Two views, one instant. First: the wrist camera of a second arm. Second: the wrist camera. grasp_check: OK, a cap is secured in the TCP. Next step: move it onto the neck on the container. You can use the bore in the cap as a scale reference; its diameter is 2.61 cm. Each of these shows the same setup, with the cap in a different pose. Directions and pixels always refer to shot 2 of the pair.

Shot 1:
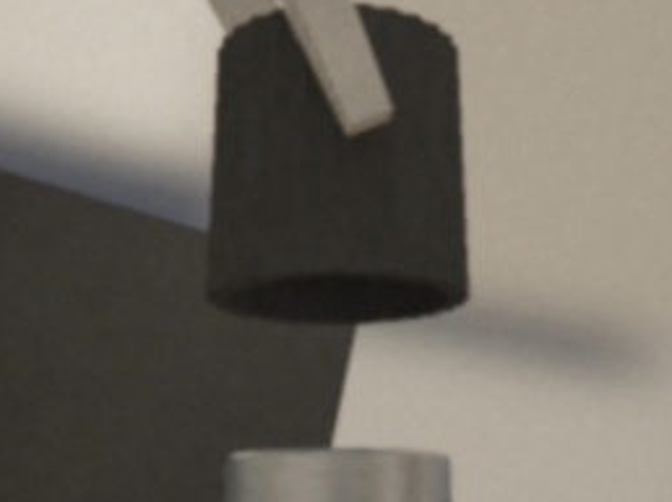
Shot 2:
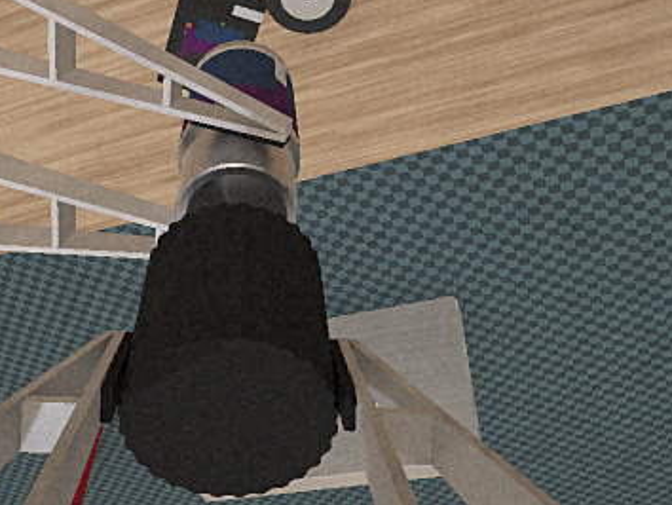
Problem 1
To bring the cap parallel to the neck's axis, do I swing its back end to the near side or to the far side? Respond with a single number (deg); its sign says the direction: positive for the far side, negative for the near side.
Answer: 0

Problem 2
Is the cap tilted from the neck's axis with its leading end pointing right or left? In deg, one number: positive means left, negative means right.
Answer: 0

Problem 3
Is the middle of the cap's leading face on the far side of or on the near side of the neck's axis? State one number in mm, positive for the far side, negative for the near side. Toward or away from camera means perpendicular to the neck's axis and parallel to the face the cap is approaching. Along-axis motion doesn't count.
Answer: 0

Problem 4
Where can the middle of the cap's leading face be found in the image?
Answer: (234, 275)

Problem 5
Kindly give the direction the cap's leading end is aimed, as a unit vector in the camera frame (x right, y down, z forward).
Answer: [0.00, -0.40, 0.91]

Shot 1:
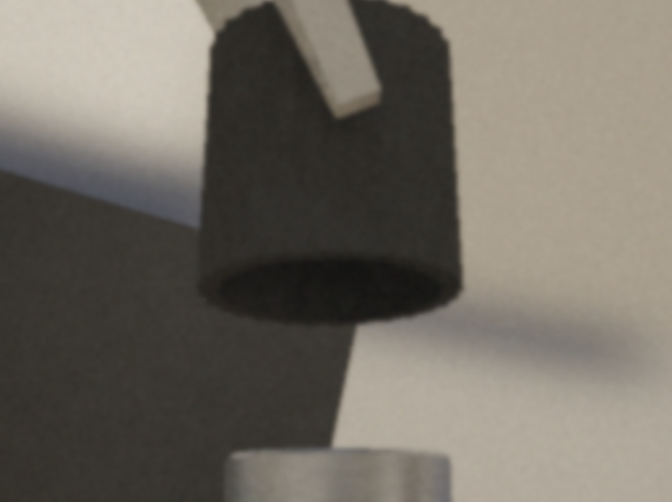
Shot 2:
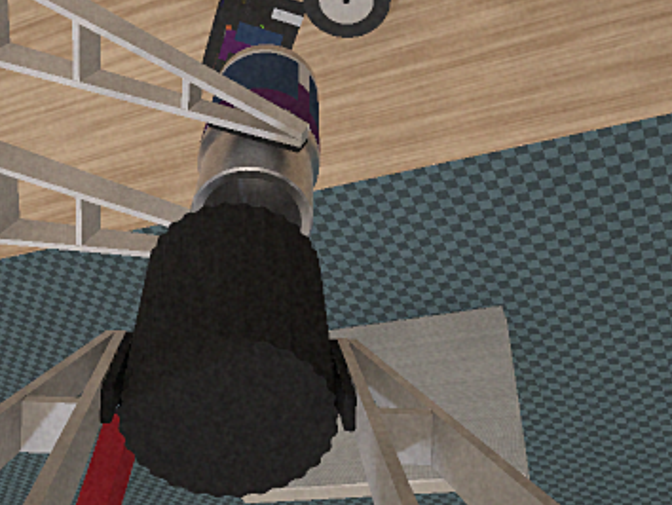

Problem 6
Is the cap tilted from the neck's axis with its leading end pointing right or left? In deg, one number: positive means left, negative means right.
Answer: 4

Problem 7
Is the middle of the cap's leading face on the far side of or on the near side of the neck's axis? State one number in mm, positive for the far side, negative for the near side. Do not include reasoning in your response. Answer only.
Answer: -1

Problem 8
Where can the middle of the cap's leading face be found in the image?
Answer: (234, 275)

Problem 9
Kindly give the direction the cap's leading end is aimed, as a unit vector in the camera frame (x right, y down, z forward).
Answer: [0.00, -0.40, 0.91]

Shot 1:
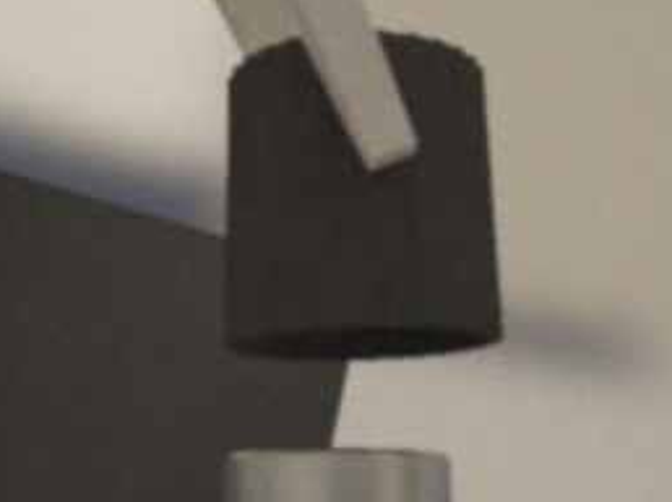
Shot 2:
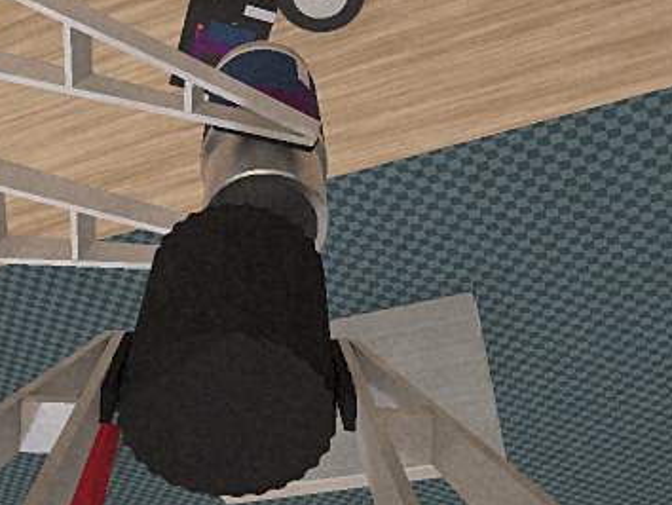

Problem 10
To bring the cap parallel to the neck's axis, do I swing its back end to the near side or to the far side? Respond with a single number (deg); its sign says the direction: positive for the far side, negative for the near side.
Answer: 1

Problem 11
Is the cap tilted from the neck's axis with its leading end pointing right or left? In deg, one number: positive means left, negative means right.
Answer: -2

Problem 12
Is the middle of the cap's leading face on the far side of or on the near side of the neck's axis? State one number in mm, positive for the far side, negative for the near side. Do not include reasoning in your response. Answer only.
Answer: 3

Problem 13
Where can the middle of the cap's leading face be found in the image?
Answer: (238, 277)

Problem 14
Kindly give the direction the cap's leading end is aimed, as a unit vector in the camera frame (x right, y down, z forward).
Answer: [0.03, -0.38, 0.92]

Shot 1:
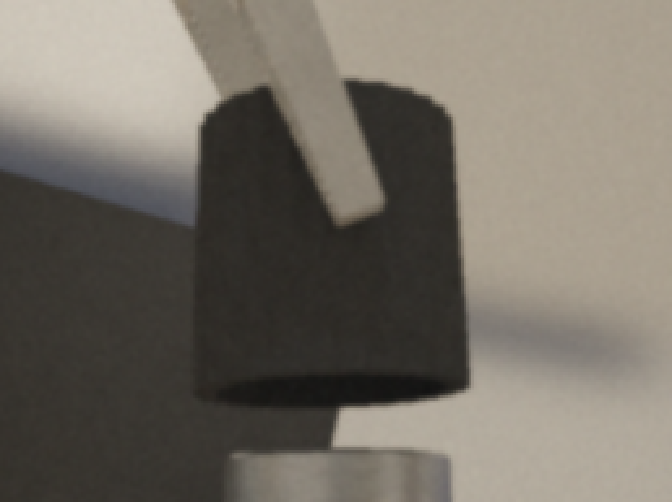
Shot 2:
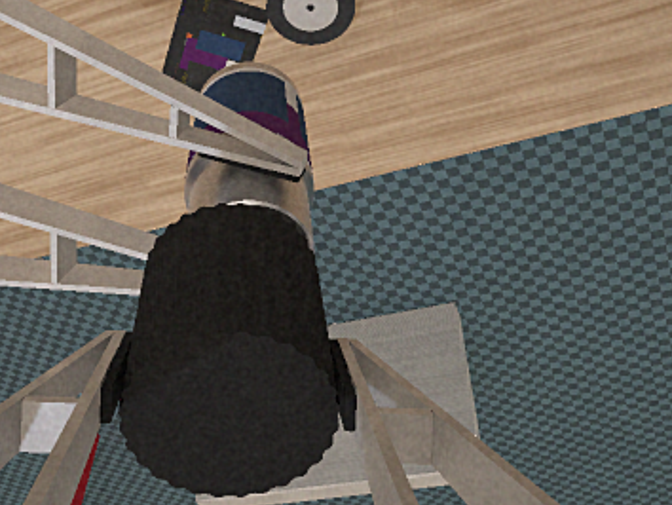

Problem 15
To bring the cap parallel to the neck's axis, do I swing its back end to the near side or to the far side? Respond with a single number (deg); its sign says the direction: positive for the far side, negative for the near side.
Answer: 1

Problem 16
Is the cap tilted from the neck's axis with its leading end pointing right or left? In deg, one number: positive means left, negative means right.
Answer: 1

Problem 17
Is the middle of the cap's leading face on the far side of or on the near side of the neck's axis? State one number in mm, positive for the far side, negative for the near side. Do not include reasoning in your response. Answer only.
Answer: -1

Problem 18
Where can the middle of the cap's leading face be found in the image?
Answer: (231, 276)

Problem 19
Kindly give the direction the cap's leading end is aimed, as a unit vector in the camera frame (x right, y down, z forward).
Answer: [-0.02, -0.38, 0.92]

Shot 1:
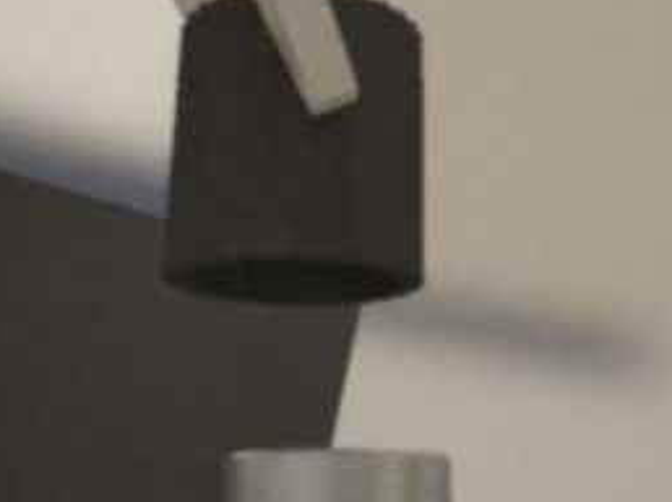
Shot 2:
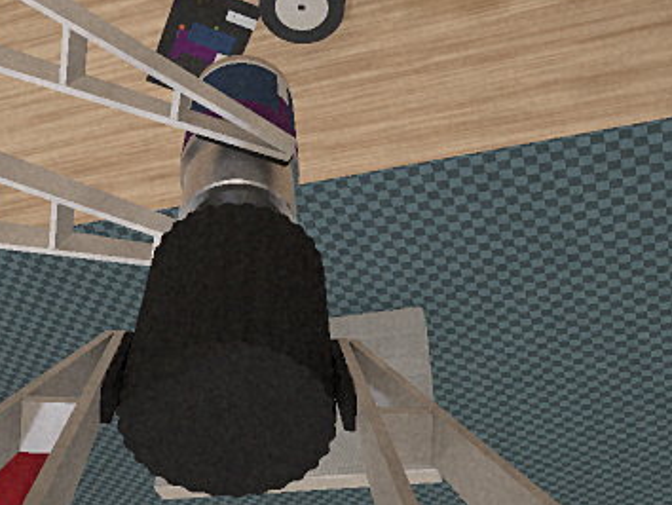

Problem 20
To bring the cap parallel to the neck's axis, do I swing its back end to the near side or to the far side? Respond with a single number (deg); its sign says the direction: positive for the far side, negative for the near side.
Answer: -1

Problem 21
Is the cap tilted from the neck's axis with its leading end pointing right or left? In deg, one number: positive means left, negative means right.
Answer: -2

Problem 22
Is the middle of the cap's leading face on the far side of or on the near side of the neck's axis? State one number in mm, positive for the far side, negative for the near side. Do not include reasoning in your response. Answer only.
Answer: -5

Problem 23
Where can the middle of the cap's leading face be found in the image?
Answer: (237, 274)

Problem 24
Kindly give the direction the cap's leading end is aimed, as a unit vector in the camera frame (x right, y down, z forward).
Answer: [0.03, -0.42, 0.91]
